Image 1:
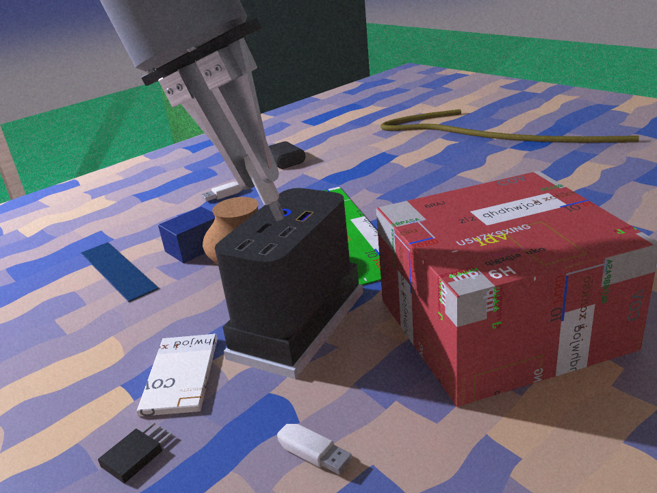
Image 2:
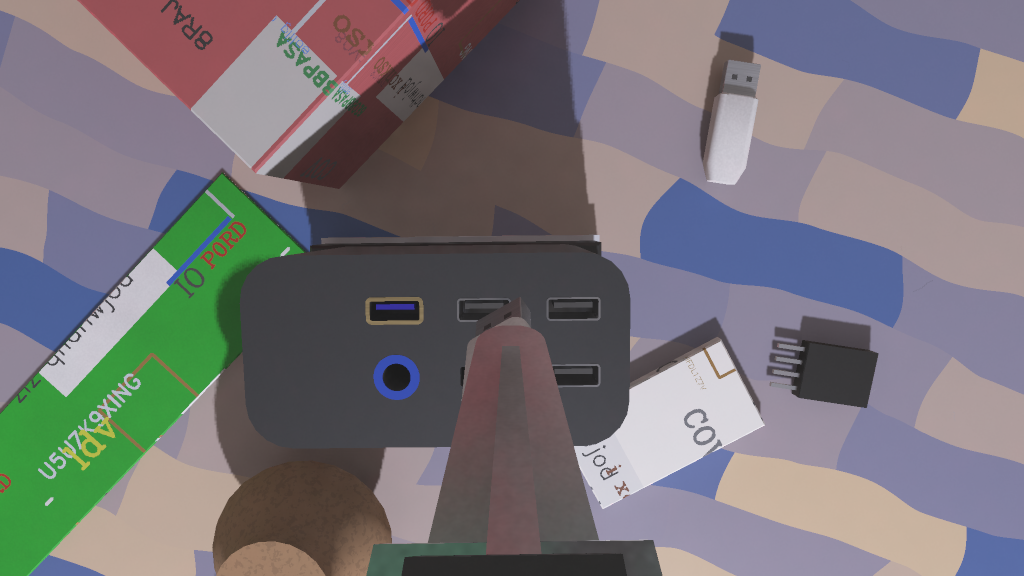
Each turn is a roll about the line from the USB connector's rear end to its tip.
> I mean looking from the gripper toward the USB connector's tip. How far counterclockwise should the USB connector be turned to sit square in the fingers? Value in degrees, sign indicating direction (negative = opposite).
-32

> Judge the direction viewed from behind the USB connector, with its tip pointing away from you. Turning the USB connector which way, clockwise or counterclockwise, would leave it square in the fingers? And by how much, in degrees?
32° clockwise

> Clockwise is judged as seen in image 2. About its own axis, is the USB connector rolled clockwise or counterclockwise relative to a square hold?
counterclockwise

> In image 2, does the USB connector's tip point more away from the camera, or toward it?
away
